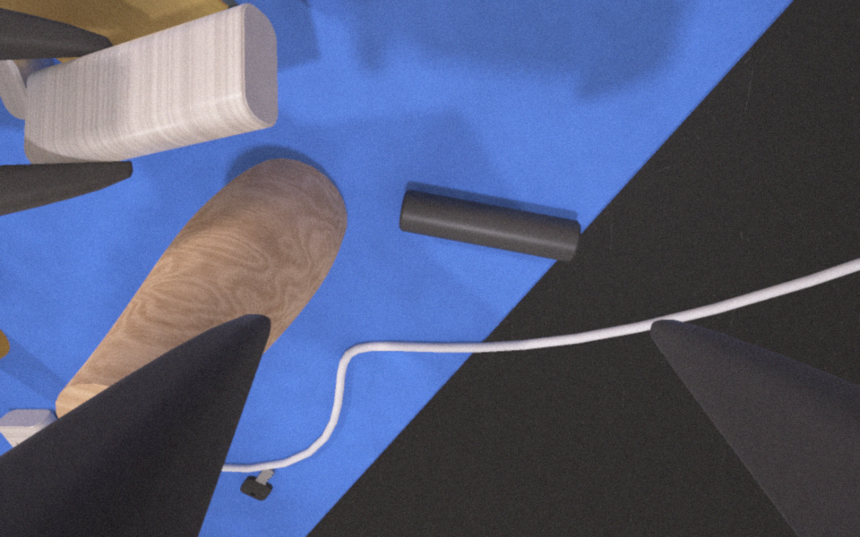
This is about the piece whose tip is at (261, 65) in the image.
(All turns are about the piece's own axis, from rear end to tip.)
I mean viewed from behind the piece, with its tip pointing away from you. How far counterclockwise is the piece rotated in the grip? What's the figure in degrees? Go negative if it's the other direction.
12
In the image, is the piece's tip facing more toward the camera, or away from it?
toward
